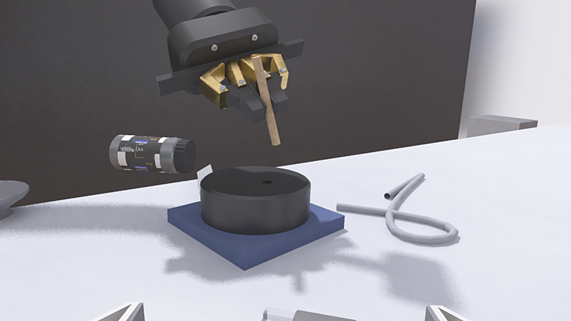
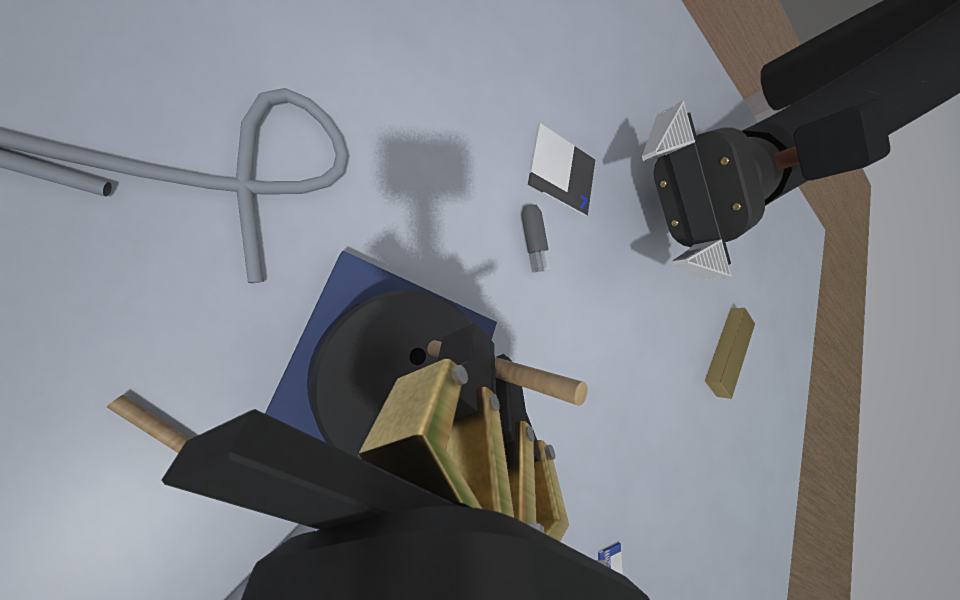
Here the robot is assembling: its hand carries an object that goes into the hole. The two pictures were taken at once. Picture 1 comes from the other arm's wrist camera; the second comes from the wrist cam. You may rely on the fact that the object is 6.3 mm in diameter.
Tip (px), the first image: (276, 143)
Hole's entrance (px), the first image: (267, 182)
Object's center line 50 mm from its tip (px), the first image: (261, 79)
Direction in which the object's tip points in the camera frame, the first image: [0.21, 0.91, 0.35]
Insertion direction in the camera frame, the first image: [-0.03, 0.97, 0.22]
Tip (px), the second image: (434, 348)
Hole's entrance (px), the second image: (417, 356)
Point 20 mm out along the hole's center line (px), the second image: (433, 358)
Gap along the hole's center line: 30.3 mm
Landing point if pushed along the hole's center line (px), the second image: (409, 346)
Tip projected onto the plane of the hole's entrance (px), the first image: (275, 181)
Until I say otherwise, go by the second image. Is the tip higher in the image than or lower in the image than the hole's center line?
Higher
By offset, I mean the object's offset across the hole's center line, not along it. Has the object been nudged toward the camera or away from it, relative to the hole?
Toward it
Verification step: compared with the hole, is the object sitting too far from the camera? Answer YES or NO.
NO
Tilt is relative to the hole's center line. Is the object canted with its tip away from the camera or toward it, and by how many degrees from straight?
Tip toward the camera, 14°
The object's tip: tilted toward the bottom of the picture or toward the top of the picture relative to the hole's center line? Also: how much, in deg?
Up, 7°
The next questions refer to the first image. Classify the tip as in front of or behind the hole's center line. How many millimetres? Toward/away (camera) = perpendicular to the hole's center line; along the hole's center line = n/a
Behind, 1.3 mm
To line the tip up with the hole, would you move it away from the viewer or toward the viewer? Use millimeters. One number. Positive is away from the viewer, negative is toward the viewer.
-1.3
